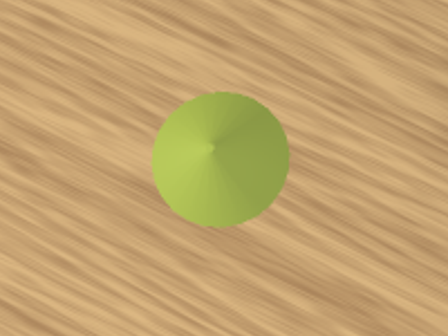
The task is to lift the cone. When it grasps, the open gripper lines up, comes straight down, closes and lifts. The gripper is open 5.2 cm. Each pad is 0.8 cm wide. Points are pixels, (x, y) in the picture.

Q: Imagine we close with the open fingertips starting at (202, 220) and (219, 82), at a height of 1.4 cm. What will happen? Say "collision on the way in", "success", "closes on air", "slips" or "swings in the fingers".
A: slips
